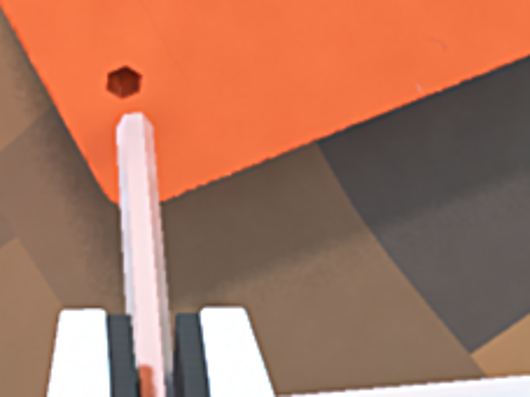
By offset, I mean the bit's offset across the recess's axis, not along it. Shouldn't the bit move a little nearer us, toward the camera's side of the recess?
Yes
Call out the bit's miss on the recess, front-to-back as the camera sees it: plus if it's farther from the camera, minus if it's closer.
+5.6 mm
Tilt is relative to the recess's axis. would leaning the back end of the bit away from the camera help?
yes
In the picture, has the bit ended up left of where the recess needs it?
No
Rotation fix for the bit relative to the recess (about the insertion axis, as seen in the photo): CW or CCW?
CCW
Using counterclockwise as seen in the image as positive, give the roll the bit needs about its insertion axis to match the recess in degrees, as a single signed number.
20
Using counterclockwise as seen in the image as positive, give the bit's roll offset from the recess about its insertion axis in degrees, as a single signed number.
-20
